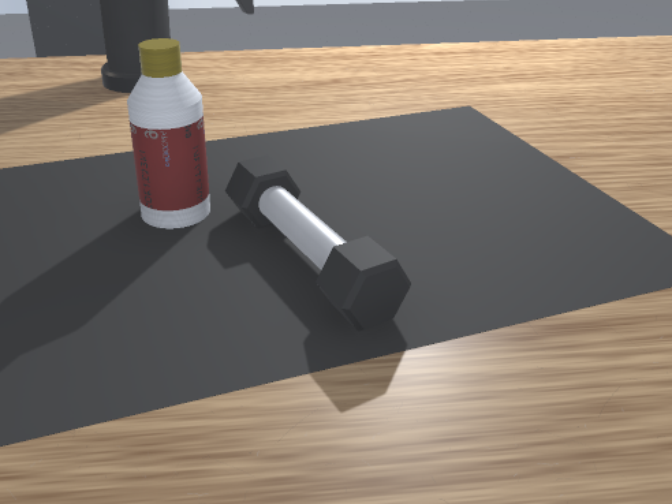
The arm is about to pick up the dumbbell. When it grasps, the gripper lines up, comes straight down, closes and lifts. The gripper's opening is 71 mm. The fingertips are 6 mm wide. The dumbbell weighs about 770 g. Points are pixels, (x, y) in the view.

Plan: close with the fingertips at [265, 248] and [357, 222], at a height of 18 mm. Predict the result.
It's held firmly, and lifts cleanly.
